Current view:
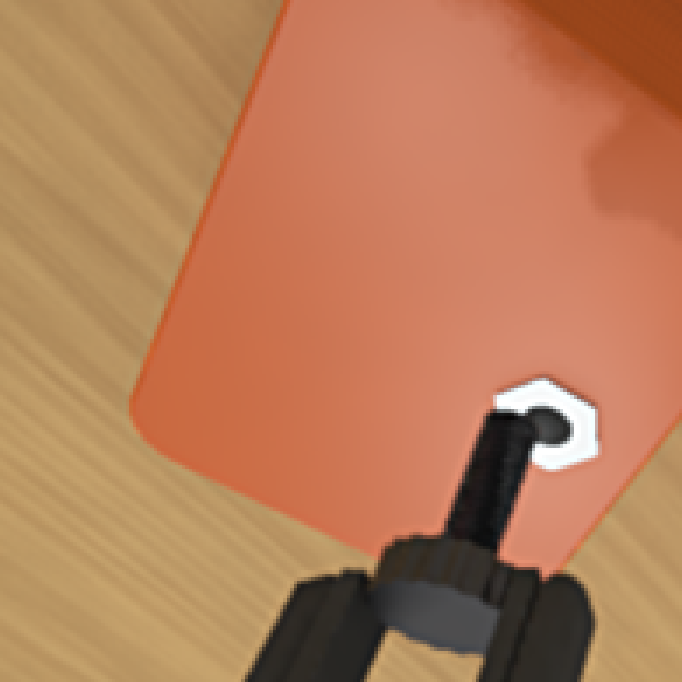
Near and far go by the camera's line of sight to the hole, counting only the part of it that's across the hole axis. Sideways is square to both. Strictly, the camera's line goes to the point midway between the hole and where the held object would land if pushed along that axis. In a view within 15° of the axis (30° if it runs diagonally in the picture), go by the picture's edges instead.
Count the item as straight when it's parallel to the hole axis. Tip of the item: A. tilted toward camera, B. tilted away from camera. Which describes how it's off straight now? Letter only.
A
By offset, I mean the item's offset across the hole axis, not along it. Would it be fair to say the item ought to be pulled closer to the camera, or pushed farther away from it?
pushed
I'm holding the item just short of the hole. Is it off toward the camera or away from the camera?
It's off toward the camera.
